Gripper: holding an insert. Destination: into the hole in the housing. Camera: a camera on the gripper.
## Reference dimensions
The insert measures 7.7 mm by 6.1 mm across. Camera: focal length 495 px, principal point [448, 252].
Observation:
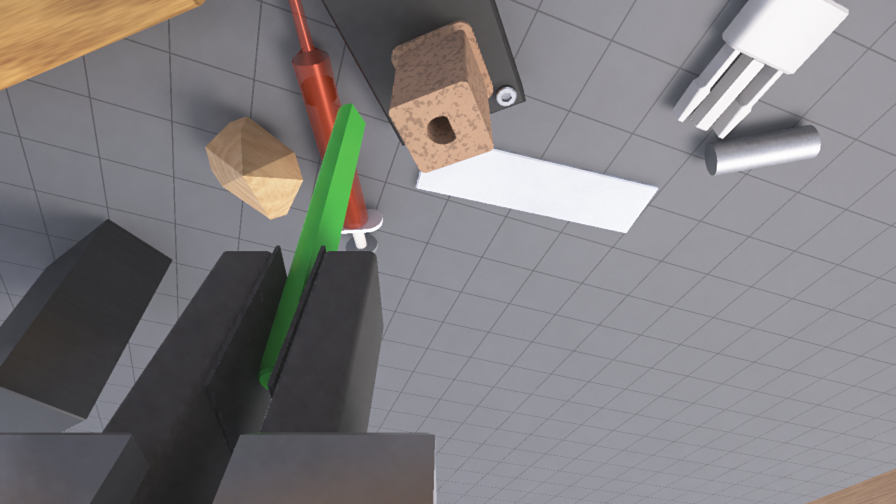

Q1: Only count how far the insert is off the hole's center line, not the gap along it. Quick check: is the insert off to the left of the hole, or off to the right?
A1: It's off to the left.
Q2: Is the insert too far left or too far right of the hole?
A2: left
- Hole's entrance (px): [442, 130]
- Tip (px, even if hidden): [352, 116]
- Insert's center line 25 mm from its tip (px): [337, 172]
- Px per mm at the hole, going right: 3.7
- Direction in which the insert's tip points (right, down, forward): [0.00, -0.71, 0.70]
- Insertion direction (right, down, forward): [0.00, -0.71, 0.70]
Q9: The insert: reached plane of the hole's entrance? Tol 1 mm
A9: Yes
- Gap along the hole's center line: 0 mm
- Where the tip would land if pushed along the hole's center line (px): [352, 115]
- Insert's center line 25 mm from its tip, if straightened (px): [337, 172]
